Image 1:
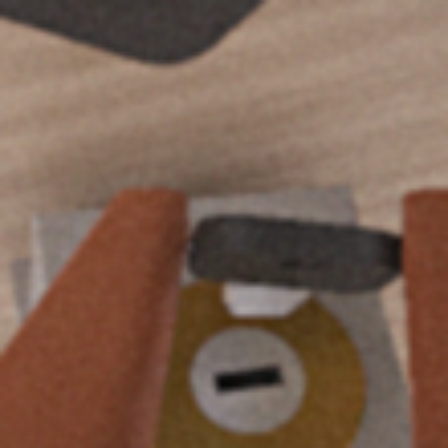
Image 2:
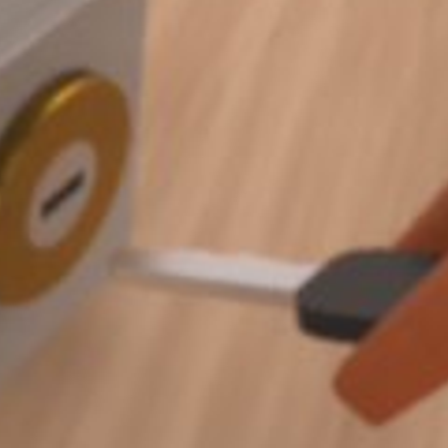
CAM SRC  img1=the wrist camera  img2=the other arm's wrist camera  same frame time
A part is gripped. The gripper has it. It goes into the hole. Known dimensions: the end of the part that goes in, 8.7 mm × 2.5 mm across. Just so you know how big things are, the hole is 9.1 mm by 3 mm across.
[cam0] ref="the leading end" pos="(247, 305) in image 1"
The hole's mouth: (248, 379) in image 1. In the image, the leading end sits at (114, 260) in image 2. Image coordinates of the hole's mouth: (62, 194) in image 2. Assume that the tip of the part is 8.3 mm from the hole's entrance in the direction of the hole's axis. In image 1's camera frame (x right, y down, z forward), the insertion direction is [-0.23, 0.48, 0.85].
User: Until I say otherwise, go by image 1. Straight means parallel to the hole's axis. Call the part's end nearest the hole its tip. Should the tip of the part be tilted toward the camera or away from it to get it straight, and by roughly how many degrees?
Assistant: Toward the camera, 19°

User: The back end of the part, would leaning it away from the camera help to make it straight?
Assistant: Yes

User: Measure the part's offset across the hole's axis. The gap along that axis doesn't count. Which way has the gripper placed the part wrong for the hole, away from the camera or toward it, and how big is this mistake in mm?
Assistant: Away from the camera, 5.8 mm.

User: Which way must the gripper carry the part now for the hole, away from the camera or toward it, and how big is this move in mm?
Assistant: Toward the camera, 5.8 mm.

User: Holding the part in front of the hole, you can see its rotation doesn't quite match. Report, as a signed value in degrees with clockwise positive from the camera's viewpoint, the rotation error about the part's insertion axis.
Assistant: +14 degrees

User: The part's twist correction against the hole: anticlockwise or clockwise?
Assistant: The twist correction is anticlockwise.

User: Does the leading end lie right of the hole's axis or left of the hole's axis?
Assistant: Left
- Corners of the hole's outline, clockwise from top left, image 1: (211, 374), (279, 364), (284, 384), (216, 395)
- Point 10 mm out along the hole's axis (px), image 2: (127, 226)
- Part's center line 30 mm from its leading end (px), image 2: (334, 289)
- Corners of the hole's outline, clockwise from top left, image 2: (41, 204), (83, 167), (82, 185), (40, 222)
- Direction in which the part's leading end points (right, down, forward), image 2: [-0.81, -0.09, 0.58]
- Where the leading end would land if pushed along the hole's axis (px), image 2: (61, 234)
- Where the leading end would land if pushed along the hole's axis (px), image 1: (237, 332)

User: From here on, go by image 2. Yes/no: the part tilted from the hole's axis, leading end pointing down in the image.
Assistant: Yes

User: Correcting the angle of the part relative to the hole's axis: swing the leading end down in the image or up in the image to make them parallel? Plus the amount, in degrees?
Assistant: Up, 17°
